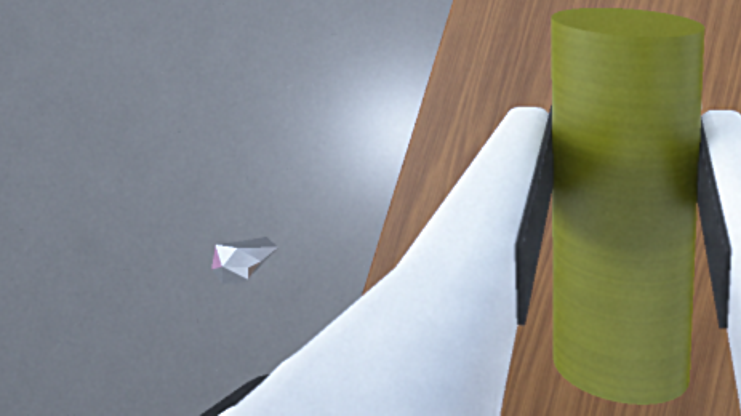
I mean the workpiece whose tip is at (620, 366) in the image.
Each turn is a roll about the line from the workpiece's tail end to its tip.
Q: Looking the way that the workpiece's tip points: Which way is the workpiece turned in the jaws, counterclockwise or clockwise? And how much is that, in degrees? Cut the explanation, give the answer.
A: clockwise, 19 degrees
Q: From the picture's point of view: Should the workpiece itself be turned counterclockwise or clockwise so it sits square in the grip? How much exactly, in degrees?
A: counterclockwise, 19 degrees
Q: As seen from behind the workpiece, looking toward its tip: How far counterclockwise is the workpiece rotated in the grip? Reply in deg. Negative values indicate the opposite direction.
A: -19
